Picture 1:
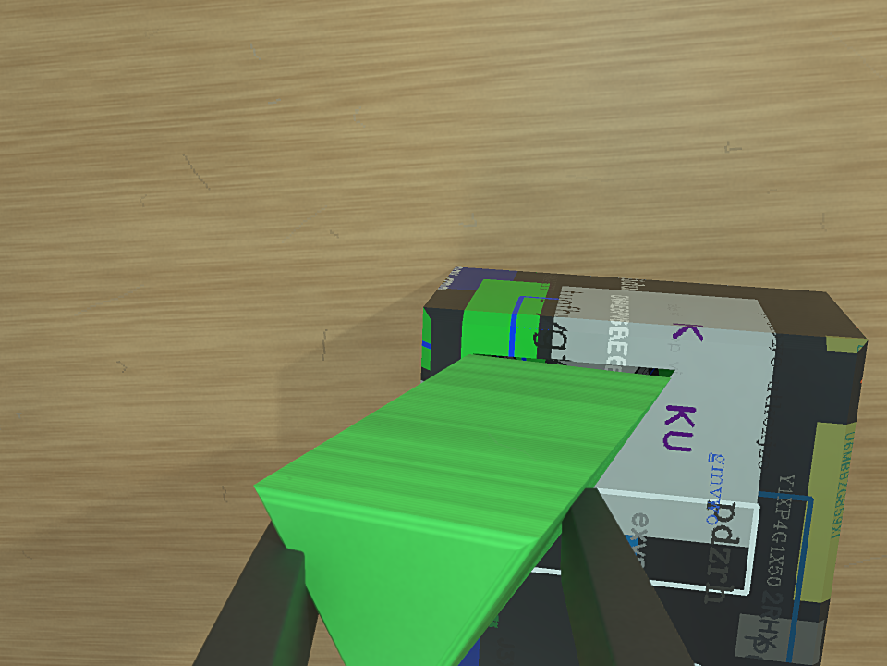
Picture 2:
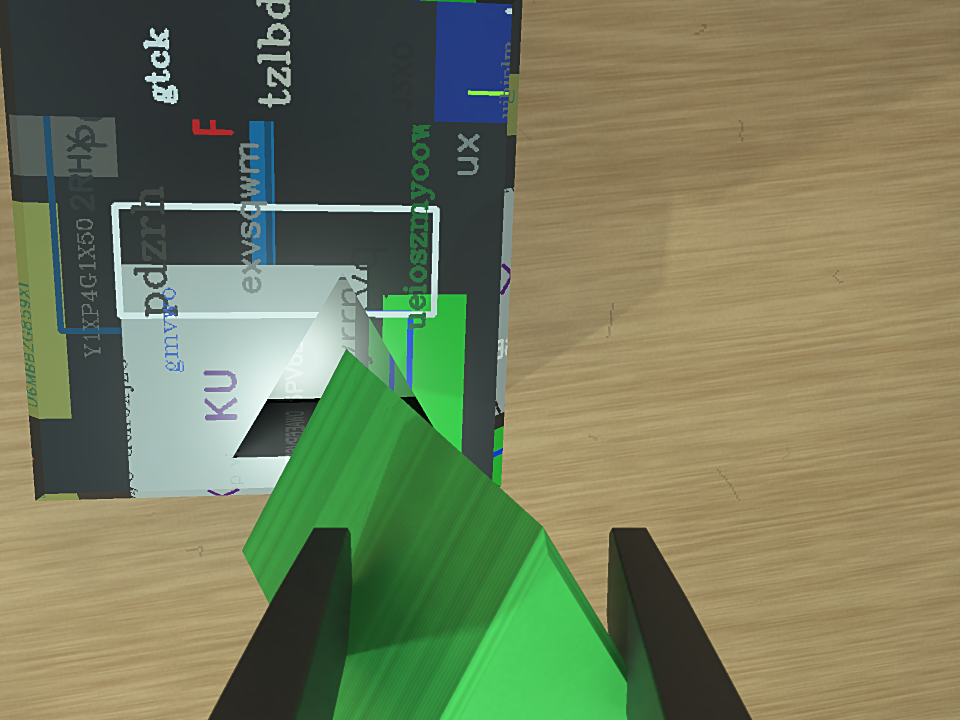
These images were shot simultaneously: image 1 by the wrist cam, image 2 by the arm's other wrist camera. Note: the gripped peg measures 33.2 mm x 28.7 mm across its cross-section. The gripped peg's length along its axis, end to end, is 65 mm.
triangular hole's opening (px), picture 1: [568, 416]
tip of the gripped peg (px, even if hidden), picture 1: [566, 421]
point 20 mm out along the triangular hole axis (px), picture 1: [562, 457]
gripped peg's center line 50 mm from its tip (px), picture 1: [441, 542]
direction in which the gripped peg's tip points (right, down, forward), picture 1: [0.40, -0.21, 0.89]
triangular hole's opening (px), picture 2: [342, 396]
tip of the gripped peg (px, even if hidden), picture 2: [347, 469]
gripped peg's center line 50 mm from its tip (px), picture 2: [481, 632]
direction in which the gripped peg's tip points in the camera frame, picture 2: [-0.40, -0.28, 0.87]
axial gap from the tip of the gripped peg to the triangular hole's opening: 18.4 mm
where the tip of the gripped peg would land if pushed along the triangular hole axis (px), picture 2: [341, 428]
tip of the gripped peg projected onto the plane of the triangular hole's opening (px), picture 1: [571, 387]
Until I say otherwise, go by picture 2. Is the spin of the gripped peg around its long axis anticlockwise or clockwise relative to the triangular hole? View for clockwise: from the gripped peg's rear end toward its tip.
anticlockwise
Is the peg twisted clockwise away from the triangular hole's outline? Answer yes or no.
No
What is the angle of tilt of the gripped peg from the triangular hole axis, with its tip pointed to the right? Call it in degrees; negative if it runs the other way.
-14
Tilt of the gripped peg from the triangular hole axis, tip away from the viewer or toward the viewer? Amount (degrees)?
toward, 3 degrees
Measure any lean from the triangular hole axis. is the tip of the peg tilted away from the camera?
no
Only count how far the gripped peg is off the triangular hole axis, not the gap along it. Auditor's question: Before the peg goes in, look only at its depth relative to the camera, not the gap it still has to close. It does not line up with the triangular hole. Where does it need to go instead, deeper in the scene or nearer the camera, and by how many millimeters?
Nearer the camera, 5.5 mm
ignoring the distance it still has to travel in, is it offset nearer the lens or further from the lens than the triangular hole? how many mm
further from the lens, 5.5 mm
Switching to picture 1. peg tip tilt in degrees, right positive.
14
